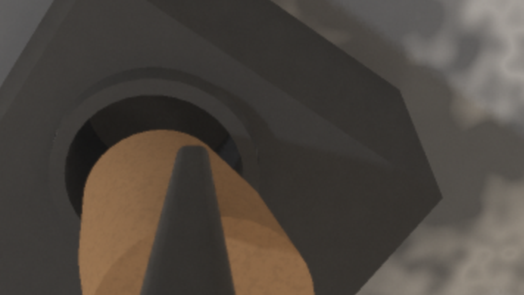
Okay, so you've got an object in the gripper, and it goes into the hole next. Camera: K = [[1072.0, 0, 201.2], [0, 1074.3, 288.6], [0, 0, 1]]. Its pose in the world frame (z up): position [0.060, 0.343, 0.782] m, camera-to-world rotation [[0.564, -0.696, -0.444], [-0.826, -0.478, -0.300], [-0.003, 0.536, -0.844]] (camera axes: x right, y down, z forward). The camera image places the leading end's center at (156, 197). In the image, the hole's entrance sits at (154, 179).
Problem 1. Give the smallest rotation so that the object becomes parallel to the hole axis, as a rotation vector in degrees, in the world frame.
[-11, -7, 0]
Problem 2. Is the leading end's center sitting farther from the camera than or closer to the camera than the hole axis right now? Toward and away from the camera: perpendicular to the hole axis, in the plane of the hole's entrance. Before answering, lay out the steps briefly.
Leading end at (156, 197), hole at (154, 179)
Gap along the axis ≈ 9.7 mm
Pushed straight in, it lands at (158, 174)
Its miss has a component of 5.5 px closer to the camera
Scale that way ≈ 4.7 px/mm
Offset = 5.5 / 4.7 = 1.2 mm
Answer: closer
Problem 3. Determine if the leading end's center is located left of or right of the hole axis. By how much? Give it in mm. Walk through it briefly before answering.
Leading end at (156, 197), hole at (154, 179)
Gap along the axis ≈ 9.7 mm
Pushed straight in, it lands at (158, 174)
Its miss has a component of 3.8 px right
Scale that way ≈ 5.23 px/mm
Offset = 3.8 / 5.23 = 0.7 mm
Answer: right, 0.7 mm
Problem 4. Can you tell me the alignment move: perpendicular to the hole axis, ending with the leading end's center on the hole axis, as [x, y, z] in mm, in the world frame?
[-1.4, 0.1, 0.0]
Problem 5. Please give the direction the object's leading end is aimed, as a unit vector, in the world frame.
[-0.11, 0.19, -0.98]
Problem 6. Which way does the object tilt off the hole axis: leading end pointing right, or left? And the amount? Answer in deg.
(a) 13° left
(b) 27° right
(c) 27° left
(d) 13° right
a
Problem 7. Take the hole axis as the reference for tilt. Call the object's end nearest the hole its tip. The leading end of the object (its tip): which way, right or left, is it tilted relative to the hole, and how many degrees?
Left, 13°
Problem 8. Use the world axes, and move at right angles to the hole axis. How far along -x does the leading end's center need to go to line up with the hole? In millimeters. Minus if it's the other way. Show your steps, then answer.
Move right ≈ -0.7 mm, along [0.48, -0.88, 0.00]
Move farther from the camera ≈ 1.2 mm, along [-0.88, -0.48, 0.00]
x: -0.7 × 0.48 + 1.2 × -0.88 = -1.4 mm
Answer: 1.4
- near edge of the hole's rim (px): (161, 95)
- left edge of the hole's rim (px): (64, 170)
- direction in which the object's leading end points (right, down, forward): [-0.21, -0.53, 0.82]
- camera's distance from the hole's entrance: 20.7 cm
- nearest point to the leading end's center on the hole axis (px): (152, 202)
